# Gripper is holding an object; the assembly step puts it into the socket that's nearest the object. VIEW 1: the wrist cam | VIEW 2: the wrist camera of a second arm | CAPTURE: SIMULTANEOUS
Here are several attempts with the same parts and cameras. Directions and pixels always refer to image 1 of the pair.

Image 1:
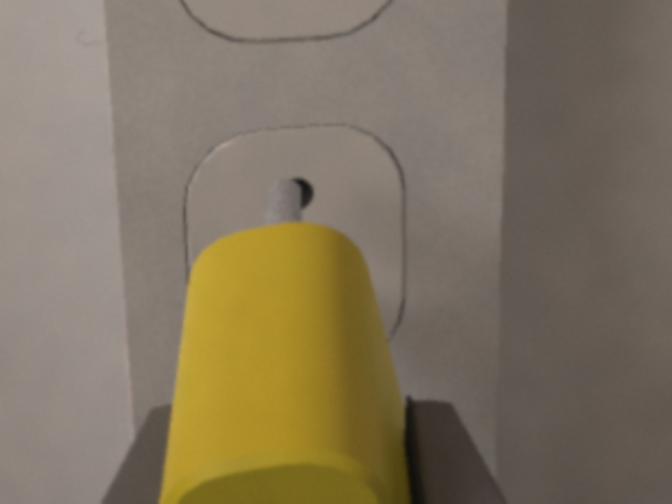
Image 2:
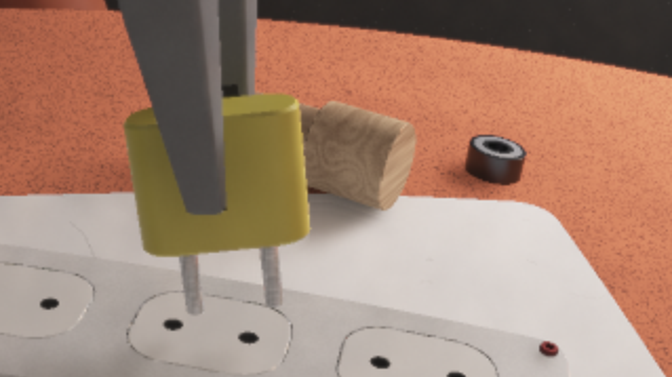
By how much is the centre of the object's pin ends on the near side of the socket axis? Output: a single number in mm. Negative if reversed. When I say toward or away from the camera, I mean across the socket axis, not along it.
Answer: 5.6

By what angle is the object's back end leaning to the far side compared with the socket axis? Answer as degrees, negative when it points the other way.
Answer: 10

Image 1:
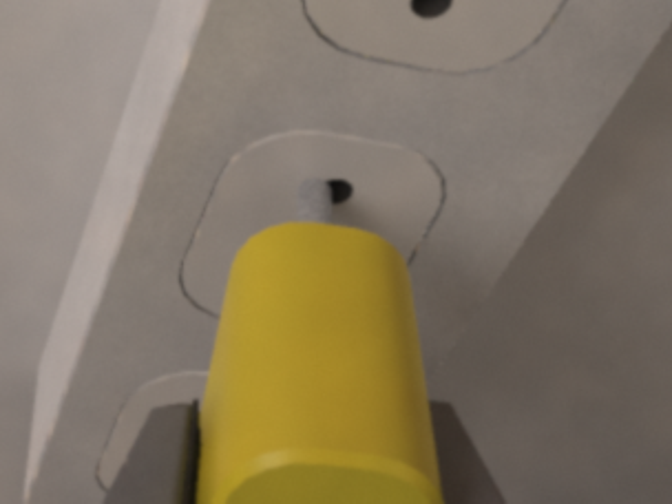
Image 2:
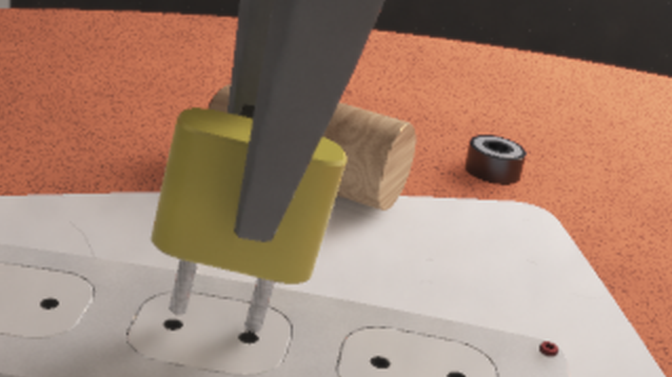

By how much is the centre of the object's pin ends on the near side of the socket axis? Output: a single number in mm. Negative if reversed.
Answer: 1.2

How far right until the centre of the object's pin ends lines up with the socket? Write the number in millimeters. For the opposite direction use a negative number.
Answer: 1.5

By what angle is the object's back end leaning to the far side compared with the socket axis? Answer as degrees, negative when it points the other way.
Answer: -11

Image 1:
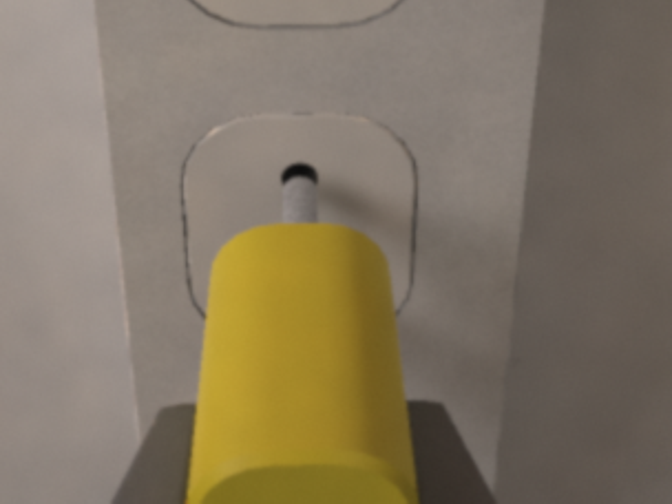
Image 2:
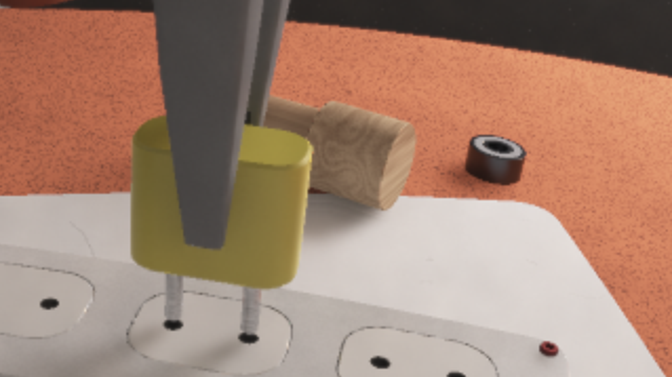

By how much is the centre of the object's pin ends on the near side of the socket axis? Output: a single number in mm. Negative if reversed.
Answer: 0.0

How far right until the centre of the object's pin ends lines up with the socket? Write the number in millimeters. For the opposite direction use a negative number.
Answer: 0.0

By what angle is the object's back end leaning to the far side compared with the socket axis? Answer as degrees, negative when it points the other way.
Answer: 0
